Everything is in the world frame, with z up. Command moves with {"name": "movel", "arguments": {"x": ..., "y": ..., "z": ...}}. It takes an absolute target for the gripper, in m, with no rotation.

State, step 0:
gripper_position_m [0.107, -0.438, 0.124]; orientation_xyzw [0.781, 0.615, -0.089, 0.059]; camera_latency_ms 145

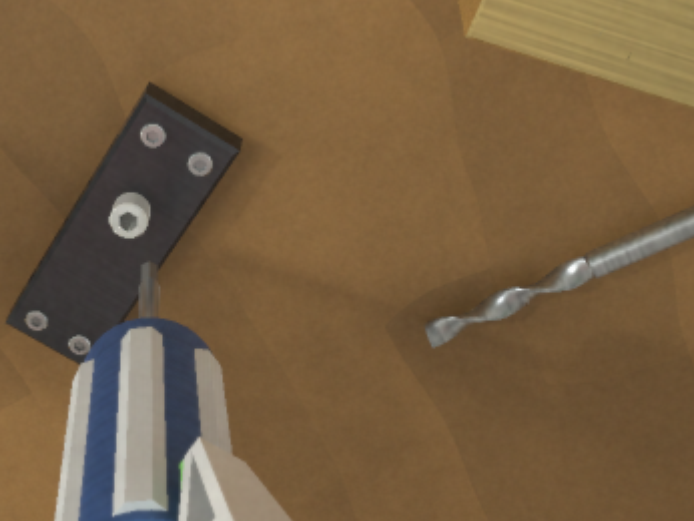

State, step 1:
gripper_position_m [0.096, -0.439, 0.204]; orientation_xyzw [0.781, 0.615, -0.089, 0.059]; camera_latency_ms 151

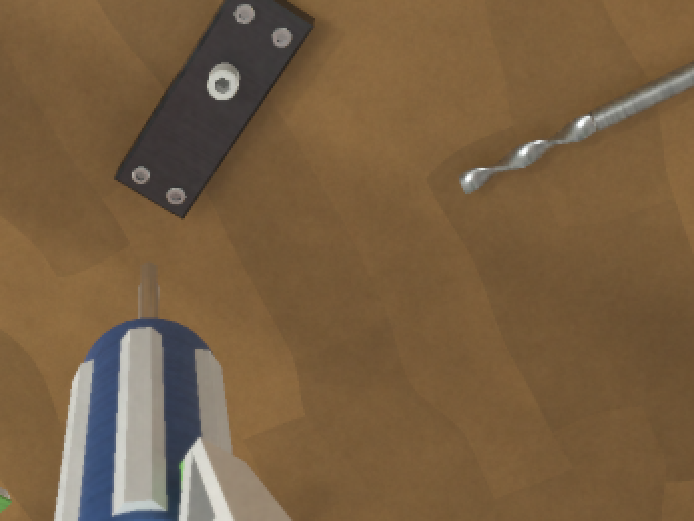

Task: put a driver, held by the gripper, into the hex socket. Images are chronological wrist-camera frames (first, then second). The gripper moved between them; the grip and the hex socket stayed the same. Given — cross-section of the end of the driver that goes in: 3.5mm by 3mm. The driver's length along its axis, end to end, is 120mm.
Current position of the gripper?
[0.096, -0.439, 0.204]
